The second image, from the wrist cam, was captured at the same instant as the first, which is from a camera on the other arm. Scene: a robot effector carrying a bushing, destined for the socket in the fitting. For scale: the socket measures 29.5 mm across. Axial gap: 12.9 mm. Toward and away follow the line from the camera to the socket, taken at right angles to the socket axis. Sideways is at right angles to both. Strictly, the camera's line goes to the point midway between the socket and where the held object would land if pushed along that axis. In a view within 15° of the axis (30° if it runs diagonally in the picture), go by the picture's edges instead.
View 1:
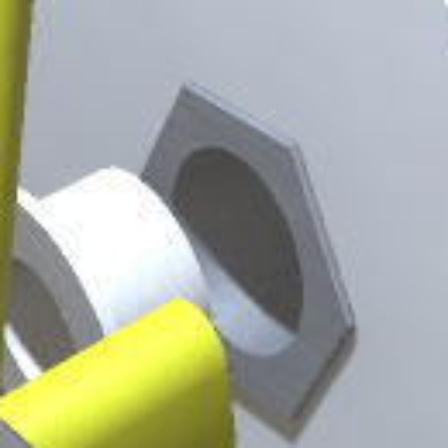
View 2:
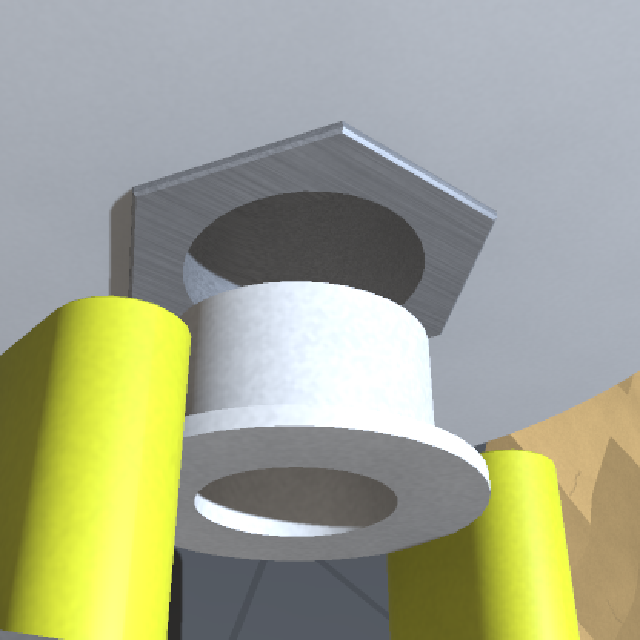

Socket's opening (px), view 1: (234, 251)
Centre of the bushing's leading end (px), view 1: (146, 269)
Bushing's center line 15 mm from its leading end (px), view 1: (52, 320)
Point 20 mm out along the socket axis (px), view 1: (114, 303)
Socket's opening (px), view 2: (305, 273)
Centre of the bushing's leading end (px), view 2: (298, 351)
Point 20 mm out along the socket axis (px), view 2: (317, 417)
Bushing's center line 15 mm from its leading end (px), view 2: (296, 479)
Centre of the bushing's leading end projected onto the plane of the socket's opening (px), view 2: (291, 261)
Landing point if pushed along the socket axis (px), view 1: (222, 236)
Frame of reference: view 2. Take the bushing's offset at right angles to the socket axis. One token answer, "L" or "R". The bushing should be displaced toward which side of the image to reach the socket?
R
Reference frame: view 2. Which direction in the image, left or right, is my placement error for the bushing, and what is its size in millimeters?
Left, 1.5 mm
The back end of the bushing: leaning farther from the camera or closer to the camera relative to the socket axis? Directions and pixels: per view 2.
Farther
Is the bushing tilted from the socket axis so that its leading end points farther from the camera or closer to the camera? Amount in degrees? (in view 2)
Closer, 5°
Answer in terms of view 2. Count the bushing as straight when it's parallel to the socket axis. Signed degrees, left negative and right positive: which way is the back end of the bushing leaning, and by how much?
-4°
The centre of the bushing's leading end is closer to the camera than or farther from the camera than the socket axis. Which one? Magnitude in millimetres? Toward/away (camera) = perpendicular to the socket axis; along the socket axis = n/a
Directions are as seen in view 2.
Closer, 2.6 mm
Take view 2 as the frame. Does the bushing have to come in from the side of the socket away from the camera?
No
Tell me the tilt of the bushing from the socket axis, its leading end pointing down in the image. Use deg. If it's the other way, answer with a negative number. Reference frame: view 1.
-5
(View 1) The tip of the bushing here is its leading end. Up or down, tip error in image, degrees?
Up 5°
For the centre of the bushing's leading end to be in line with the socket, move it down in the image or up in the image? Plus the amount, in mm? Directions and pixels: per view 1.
Down, 2.5 mm
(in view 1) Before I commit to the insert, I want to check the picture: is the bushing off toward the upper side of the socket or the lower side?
It's off toward the upper side in the picture.
